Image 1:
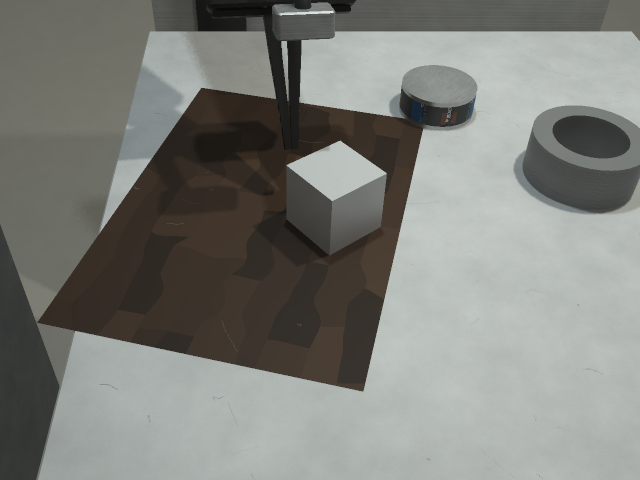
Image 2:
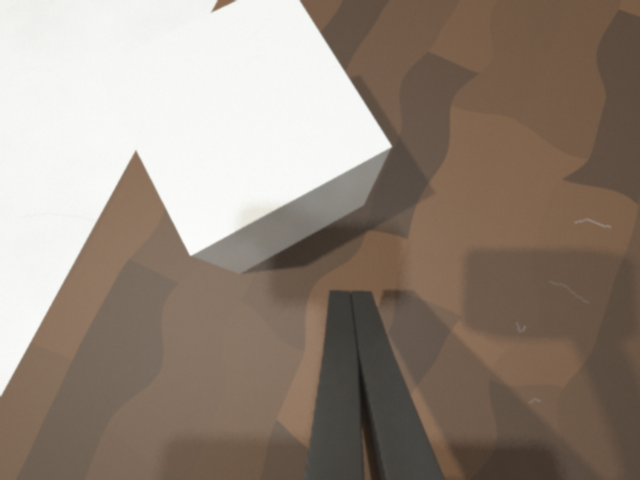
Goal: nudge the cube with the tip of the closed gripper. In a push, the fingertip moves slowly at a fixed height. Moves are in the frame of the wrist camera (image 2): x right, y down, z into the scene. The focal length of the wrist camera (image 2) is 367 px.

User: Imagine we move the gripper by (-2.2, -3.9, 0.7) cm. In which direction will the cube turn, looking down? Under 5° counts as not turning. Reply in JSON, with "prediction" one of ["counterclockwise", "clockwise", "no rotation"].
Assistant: {"prediction": "no rotation"}

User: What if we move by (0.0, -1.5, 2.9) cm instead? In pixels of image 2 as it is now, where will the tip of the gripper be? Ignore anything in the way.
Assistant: (343, 254)

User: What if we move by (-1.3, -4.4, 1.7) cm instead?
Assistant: (307, 174)

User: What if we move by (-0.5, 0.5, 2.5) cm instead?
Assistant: (330, 308)

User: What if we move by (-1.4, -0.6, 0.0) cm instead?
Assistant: (304, 289)

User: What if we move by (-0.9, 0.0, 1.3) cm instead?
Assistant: (321, 300)

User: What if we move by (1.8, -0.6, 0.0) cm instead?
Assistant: (407, 287)

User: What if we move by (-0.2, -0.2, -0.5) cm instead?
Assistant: (343, 304)
